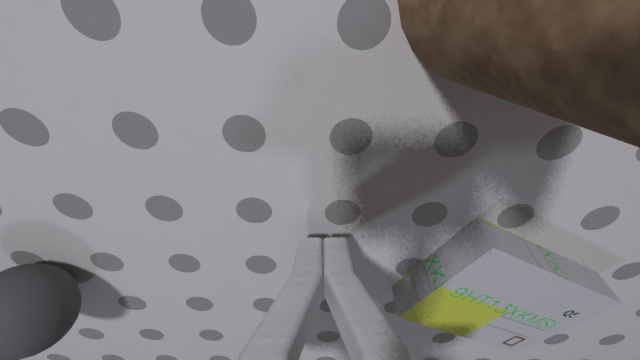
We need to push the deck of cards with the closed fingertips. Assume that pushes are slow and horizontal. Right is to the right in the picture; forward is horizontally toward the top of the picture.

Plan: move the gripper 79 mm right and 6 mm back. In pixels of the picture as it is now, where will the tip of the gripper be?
(506, 260)

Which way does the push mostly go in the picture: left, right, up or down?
right

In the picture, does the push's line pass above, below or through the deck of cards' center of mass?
Above it

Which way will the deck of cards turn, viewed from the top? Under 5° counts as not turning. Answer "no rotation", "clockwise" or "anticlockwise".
clockwise
